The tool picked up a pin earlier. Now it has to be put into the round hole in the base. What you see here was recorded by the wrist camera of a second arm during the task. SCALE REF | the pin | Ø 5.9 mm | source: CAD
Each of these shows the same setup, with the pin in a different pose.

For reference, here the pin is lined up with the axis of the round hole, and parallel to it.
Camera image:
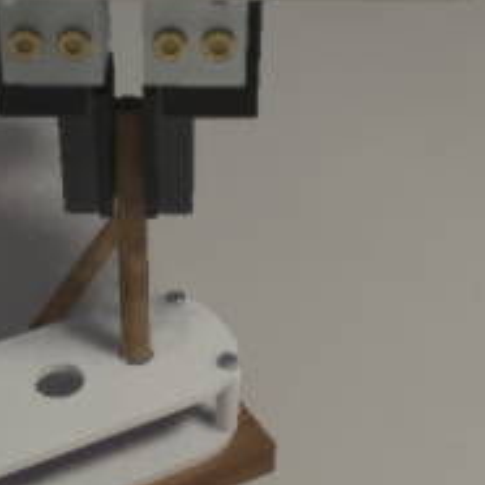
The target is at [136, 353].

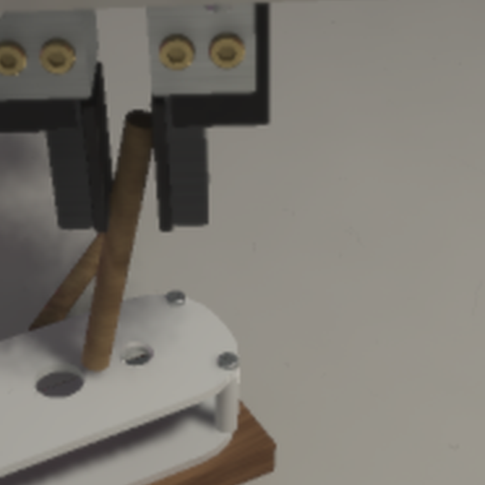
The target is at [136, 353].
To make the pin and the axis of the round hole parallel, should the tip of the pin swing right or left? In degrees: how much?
10° right
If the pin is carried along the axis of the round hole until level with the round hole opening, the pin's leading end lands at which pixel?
[95, 368]
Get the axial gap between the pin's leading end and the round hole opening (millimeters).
2

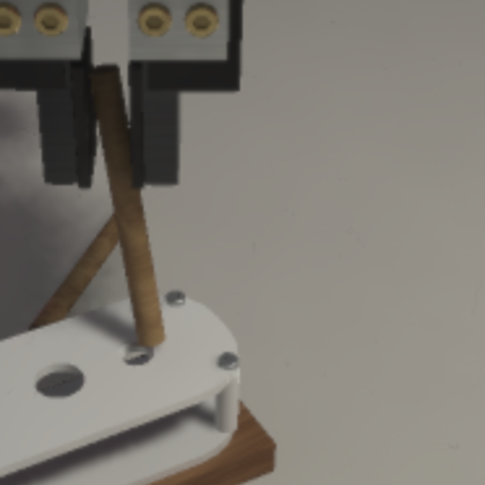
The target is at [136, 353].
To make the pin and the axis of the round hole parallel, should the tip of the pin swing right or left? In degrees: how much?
8° left
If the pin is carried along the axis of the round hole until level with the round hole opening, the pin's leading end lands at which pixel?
[151, 346]
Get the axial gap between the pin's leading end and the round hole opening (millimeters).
2

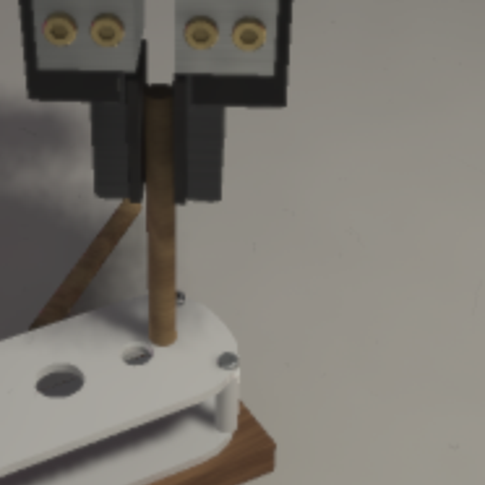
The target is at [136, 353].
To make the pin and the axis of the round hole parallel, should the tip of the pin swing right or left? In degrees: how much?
0°
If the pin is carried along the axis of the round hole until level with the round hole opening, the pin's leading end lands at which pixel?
[162, 338]
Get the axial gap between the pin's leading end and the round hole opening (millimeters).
0

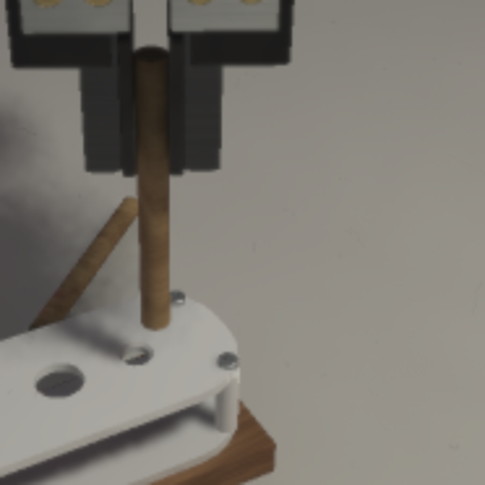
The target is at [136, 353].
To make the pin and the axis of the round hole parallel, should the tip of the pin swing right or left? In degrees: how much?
0°
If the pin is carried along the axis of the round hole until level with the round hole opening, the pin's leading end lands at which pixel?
[156, 366]
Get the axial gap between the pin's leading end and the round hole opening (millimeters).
12

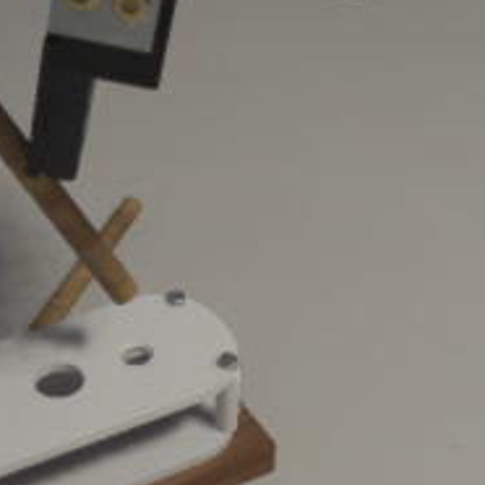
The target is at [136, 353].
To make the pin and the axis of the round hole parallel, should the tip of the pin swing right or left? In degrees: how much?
28° left
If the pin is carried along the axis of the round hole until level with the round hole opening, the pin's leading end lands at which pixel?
[128, 358]
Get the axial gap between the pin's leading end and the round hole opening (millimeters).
18
